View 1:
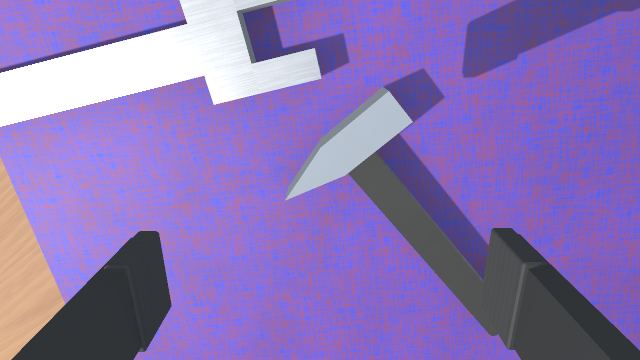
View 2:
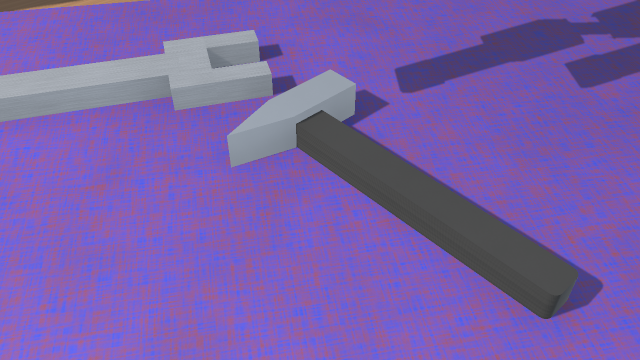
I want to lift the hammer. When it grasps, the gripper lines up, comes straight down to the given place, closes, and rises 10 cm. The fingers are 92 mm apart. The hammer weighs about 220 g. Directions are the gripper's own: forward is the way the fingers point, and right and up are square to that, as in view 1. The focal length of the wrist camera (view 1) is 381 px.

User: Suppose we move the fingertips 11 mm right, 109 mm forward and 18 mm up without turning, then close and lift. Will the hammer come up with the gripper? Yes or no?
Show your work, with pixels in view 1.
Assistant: Open fingertips: (259, 128) and (429, 126)
Their height above the table: 10 mm
Way in: clear.
The fingers overlap it by 11 mm from their tips.
Width at the pads: 46 mm
Once gripped, the pads press on it head-on.
Weight: about 220 g
Center of mass: (360, 154), 14 mm horizontally from the middle of where it's gripped
The pads can hold that.
Answer: Yes

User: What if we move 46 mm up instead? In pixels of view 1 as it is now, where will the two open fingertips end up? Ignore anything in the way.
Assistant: (138, 111) and (509, 107)

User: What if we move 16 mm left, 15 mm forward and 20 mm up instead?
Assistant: (123, 186) and (421, 183)
